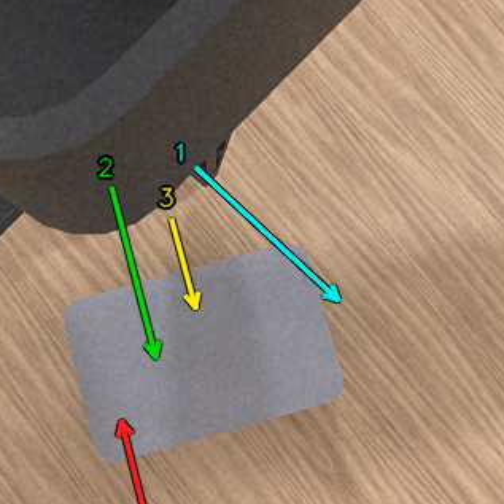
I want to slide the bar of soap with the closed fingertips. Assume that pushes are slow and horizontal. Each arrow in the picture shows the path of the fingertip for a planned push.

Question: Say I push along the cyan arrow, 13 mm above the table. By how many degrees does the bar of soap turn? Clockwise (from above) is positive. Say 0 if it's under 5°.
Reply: 25
